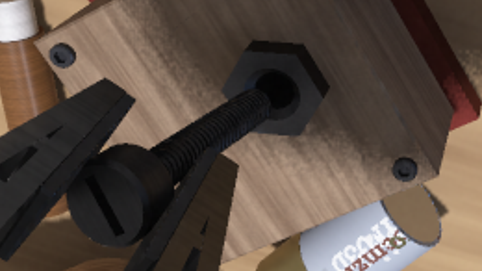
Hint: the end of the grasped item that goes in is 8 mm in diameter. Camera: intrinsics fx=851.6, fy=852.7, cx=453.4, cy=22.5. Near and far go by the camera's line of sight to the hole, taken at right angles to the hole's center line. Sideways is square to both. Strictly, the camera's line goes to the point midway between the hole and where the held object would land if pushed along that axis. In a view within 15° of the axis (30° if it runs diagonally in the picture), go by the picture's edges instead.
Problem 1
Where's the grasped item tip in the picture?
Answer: [255, 105]
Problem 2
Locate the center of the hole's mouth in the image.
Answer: [272, 94]
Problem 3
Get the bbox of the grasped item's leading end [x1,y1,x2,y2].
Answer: [239, 88, 271, 122]
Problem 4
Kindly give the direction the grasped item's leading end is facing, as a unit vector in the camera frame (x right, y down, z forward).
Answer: [0.24, -0.22, 0.95]
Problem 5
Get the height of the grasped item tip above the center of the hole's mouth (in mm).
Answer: 3.9
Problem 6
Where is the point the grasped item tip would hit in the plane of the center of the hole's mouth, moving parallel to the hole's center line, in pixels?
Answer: [261, 97]
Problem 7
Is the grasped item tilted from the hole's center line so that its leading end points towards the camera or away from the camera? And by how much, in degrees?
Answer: 2 degrees away
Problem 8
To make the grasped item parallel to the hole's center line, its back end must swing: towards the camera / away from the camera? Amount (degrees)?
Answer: 2 degrees away
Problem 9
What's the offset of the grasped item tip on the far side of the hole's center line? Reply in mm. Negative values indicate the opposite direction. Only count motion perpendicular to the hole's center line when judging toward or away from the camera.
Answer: 2.1
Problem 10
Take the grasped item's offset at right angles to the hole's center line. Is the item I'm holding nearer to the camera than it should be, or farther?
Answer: It's farther than it should be.
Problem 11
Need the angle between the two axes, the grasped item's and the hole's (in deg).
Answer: 12
